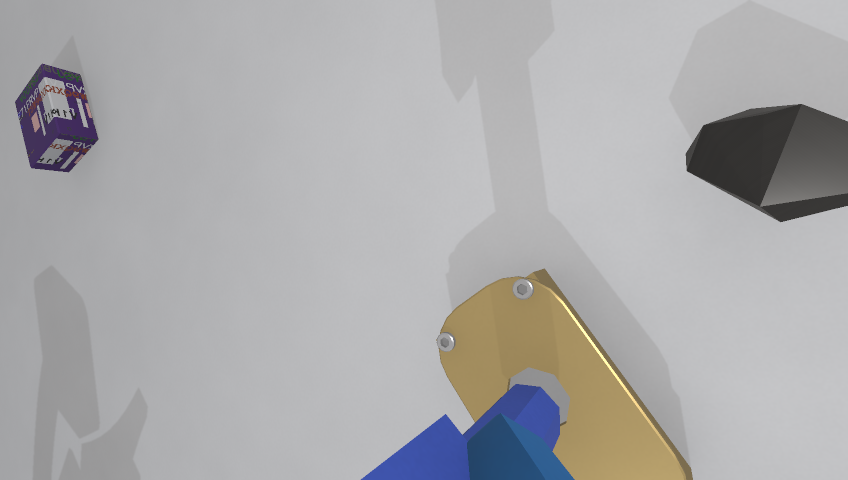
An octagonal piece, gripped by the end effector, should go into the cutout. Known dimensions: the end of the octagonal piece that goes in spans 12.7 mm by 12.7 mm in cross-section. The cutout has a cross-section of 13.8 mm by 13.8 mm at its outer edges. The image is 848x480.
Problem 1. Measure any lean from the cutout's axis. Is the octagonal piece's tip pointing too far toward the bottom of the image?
Yes

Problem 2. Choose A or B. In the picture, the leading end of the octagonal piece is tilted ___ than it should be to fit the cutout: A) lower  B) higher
A

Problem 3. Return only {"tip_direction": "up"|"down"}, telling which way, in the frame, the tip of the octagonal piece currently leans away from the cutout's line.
{"tip_direction": "down"}

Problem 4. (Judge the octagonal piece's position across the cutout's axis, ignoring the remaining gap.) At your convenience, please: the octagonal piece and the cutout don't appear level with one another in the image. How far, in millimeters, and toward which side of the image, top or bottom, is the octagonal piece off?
Toward the bottom, 1.0 mm

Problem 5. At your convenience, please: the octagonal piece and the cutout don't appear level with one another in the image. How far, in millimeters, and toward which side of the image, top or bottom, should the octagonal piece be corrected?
Toward the top, 1.0 mm

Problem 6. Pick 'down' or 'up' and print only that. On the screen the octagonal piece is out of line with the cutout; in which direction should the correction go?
up
